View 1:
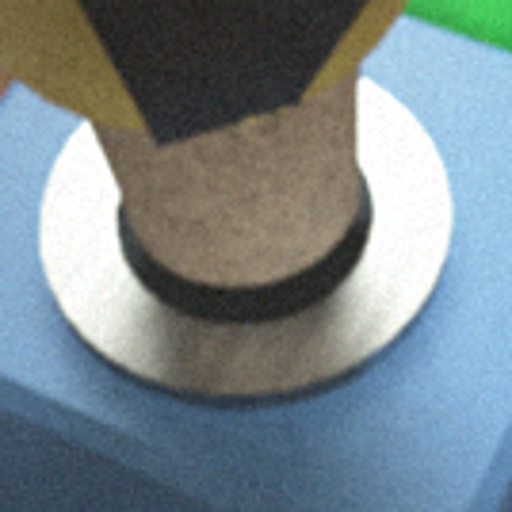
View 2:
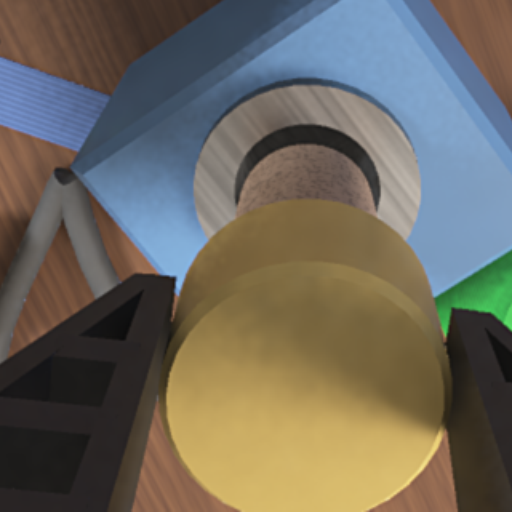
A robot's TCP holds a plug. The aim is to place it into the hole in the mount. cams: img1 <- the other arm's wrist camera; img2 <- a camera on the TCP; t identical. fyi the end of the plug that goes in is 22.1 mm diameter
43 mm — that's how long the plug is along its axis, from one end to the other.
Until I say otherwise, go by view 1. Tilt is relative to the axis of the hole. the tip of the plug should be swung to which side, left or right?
left
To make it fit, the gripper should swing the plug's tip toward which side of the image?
Left
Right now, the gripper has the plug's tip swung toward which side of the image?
Right
